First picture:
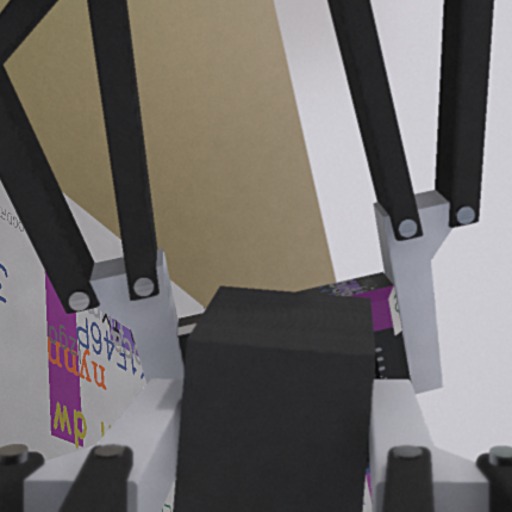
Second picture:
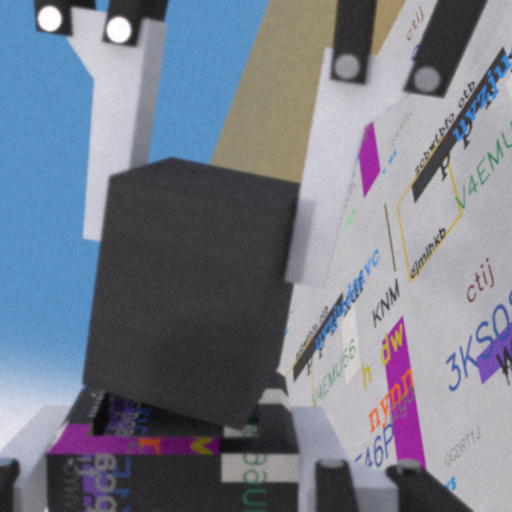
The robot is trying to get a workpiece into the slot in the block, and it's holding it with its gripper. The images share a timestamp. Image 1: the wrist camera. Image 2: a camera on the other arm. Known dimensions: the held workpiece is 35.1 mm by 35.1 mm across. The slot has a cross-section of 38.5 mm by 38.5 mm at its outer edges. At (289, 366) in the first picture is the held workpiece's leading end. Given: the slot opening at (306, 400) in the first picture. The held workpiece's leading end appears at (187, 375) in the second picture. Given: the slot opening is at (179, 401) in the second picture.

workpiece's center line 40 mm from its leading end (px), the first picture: (275, 431)
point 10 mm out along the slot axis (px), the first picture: (311, 417)
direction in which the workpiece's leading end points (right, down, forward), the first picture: [-0.01, -0.01, 1.00]
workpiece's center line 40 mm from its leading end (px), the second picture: (214, 203)
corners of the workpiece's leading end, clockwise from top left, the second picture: (81, 385), (145, 330), (279, 366), (241, 432)
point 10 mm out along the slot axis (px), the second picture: (178, 362)
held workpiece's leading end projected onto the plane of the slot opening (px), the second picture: (188, 426)
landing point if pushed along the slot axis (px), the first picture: (284, 349)
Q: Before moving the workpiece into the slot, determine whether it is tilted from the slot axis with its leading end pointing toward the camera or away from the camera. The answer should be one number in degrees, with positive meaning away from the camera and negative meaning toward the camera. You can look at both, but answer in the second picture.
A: 5
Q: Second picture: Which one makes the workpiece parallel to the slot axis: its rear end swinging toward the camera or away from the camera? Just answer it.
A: away
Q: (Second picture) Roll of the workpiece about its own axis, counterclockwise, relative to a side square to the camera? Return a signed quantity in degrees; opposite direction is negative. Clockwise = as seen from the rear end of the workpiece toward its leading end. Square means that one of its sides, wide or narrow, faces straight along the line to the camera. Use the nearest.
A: -15
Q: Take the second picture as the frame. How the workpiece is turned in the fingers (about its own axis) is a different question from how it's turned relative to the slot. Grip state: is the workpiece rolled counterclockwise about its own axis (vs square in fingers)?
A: no
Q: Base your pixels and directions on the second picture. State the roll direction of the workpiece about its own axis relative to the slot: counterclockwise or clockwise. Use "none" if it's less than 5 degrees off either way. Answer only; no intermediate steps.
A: clockwise
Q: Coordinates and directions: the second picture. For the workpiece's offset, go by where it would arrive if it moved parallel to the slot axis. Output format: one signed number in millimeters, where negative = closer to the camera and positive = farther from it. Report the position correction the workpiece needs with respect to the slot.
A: 14.3
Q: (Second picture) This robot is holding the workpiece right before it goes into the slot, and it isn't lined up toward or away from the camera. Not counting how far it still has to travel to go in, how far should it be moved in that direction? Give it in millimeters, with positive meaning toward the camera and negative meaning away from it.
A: -14.3 mm
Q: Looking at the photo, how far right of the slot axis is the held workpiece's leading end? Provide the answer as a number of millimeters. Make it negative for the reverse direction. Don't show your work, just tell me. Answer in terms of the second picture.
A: 2.0
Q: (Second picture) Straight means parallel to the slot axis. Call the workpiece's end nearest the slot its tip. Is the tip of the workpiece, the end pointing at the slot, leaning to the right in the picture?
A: No
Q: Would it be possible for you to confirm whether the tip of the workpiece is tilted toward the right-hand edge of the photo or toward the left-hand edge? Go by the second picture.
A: It is tilted toward the left-hand edge.
